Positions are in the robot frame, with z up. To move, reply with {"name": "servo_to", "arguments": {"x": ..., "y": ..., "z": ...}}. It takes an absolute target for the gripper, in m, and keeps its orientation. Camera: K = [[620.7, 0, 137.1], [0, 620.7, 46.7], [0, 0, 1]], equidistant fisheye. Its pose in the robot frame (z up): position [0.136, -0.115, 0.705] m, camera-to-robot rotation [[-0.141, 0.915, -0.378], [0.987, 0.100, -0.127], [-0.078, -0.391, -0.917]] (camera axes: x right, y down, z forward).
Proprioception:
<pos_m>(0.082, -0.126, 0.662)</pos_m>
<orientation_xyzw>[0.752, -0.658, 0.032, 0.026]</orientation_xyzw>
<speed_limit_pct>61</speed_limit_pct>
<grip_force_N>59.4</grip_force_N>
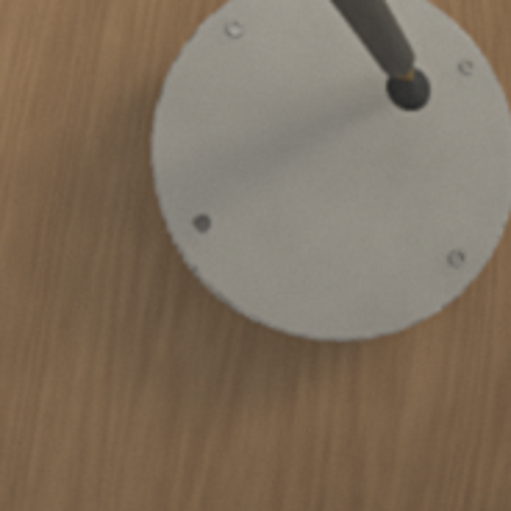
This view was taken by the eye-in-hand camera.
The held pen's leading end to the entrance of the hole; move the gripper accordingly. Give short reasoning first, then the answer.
Now at (0.082, -0.126, 0.662)
Move by (0.001, 0.000, -0.002)
x: 0.082 + 0.001 = 0.083
y: -0.126 + 0.000 = -0.126
z: 0.662 - 0.002 = 0.660
So: {"name": "servo_to", "arguments": {"x": 0.083, "y": -0.126, "z": 0.660}}

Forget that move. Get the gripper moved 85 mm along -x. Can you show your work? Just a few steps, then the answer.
Now at (0.082, -0.126, 0.662)
Move by (-0.085, 0.000, 0.000)
x: 0.082 - 0.085 = -0.003
y: -0.126 + 0.000 = -0.126
z: 0.662 + 0.000 = 0.662
So: {"name": "servo_to", "arguments": {"x": -0.003, "y": -0.126, "z": 0.662}}

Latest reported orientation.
[0.752, -0.658, 0.032, 0.026]
